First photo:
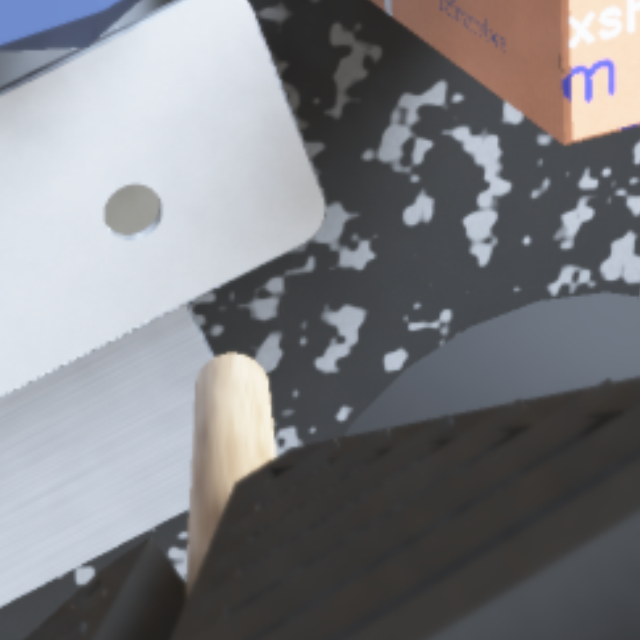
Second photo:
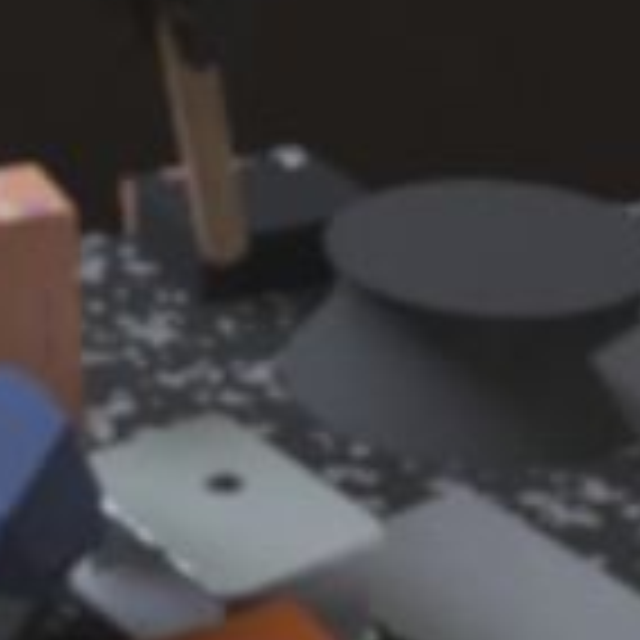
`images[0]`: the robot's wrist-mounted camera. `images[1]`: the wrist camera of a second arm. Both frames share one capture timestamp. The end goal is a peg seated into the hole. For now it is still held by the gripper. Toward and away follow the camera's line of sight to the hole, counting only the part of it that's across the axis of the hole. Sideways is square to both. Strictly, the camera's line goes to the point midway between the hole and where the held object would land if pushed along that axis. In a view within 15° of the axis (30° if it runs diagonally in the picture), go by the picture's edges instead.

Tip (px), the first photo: [231, 388]
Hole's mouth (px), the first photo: [133, 212]
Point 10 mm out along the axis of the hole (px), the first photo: [152, 245]
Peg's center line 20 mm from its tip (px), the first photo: [233, 461]
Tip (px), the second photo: [223, 247]
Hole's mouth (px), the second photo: [224, 483]
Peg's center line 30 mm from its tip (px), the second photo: [197, 100]
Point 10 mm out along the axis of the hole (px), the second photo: [224, 435]
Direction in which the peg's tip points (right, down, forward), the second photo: [0.13, 0.64, 0.76]
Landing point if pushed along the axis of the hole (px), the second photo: [223, 486]
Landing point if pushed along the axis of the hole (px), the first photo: [127, 210]
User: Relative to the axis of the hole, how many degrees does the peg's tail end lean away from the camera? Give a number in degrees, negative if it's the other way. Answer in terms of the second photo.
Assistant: -18
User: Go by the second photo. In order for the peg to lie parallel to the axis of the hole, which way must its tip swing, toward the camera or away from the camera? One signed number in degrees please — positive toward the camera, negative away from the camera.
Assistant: 18
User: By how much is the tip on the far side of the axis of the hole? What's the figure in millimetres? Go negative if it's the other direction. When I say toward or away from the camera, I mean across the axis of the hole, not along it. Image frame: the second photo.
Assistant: -0.8
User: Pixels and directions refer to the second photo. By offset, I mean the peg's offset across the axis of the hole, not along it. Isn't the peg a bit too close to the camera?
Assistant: Yes
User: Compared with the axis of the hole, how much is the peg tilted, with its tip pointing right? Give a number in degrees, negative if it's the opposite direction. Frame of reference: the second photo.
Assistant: 8
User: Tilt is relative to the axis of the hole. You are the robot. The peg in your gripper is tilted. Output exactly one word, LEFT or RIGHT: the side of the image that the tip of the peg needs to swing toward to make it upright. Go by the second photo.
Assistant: LEFT
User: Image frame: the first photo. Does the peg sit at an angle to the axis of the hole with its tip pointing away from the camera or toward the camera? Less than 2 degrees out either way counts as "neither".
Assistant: Away
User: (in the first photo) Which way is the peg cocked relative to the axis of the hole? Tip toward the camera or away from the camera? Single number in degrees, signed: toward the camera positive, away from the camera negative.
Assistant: -18
